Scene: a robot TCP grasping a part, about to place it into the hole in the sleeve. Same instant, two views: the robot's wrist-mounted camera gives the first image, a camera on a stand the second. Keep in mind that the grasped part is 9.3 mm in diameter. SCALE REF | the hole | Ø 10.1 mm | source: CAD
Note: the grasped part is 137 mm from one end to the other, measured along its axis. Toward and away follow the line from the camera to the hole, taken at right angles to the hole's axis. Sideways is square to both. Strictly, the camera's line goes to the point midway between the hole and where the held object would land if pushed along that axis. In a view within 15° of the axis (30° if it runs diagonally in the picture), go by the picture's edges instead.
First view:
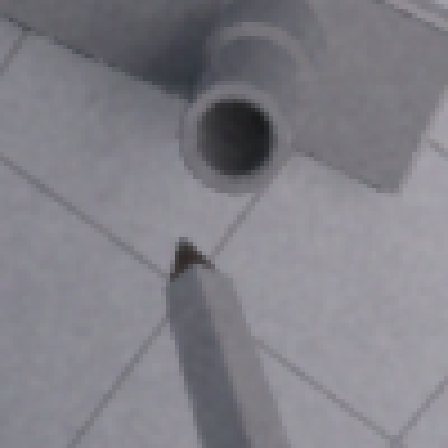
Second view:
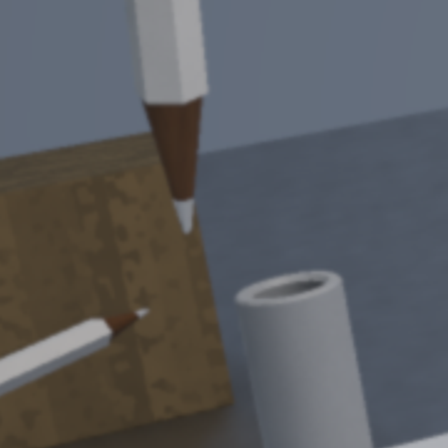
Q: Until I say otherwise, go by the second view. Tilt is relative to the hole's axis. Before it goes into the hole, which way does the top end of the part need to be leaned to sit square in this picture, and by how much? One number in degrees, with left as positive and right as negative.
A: 5°
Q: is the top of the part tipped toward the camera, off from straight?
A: yes
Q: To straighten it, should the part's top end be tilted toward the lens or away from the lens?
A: Away from the lens, 13 degrees.
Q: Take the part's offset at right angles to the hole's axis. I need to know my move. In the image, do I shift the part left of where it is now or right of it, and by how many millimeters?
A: Right of it, 11.7 mm
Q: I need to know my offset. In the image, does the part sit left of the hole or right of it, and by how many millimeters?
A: Left of it, 11.7 mm
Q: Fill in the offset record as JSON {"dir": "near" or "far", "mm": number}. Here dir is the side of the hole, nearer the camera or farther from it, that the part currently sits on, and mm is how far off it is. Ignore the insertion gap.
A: {"dir": "near", "mm": 2.0}
